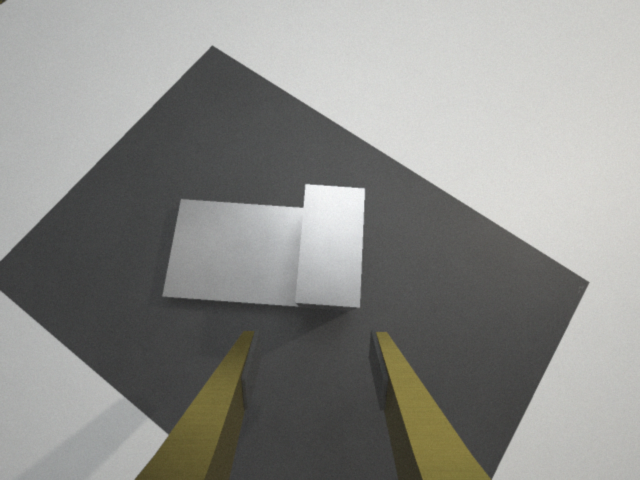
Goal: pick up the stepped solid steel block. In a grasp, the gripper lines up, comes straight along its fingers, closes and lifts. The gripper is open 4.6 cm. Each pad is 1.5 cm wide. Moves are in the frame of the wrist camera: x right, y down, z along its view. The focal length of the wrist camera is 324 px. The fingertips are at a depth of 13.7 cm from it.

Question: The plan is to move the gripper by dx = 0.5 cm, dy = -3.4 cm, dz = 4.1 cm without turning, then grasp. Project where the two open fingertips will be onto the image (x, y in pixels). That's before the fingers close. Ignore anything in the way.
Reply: (283, 257) and (367, 258)

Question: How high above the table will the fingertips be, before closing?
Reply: 2.0 cm

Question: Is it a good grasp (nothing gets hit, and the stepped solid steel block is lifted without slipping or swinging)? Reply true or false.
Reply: true
